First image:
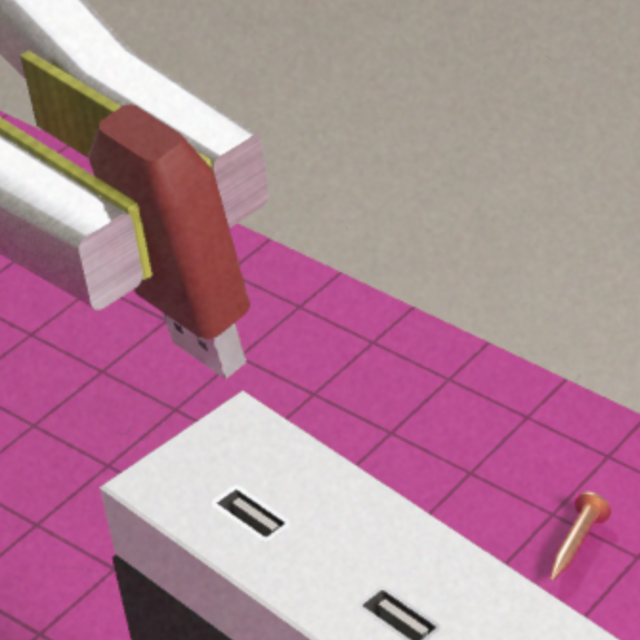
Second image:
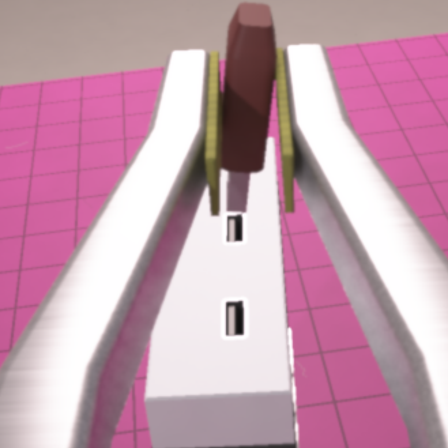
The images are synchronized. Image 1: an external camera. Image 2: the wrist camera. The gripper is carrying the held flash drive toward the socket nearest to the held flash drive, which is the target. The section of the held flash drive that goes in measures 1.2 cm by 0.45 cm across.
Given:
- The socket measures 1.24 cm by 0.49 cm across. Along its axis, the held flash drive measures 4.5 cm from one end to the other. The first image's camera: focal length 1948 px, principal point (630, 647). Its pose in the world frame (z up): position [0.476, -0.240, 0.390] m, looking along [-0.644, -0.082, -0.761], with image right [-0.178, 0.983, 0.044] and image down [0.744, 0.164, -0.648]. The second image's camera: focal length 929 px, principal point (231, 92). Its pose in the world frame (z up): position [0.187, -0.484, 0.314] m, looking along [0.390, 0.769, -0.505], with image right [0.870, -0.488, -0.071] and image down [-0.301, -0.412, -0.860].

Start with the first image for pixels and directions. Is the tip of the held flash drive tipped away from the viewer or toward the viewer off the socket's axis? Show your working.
If it were straight, the held flash drive would be seen about 49° from end-on
It's seen about 43° from end-on
Its top leans 49 - 43 = 6° toward the viewer, so its tip points away from the viewer
Final answer: away
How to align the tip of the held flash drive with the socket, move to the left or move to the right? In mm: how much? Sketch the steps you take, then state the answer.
Tip at (209, 352), socket at (250, 513)
Gap along the axis ≈ 36.7 mm
Pushed straight in, it lands at (235, 520)
Its miss has a component of 16.3 px to the left
Scale that way ≈ 6.06 px/mm
Offset = 16.3 / 6.06 = 2.7 mm
Final answer: right, 2.7 mm
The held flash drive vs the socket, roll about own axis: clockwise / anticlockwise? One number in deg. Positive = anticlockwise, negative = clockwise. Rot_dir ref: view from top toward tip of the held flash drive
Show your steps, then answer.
Across its tip, its midline runs from (198, 361) to (219, 343)
Matched to the socket, that would run from (198, 361) to (219, 343)
So it's rolled about 0°
Final answer: 0
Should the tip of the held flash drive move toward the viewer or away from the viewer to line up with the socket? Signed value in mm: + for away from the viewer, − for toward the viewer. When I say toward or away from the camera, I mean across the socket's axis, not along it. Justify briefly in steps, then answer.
The first image: tip at (209, 352), socket at (250, 513)
The second image: tip at (236, 197), socket at (234, 318)
Let g be the gap along the axis, d the offset away from the first image's camera, and s the offset to the right in the first image
s ≈ -2.7 mm
In the first image it looks 25.1 mm out along the axis: 0.7 g + 0.71 d = 25.1
In the second image it looks 25.8 mm out along the axis: 0.72 g - 0.53 d + 0.45 s = 25.8
Solving: g = 36.8 mm, d = -1.0 mm
Final answer: 1.0
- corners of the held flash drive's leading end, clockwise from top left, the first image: (171, 342), (192, 325), (247, 362), (225, 380)
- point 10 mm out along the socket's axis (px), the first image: (244, 470)
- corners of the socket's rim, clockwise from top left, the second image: (225, 300), (244, 299), (245, 336), (224, 337)
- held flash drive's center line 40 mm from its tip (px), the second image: (252, 34)
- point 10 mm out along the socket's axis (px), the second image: (231, 287)
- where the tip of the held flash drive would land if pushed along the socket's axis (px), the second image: (246, 319)
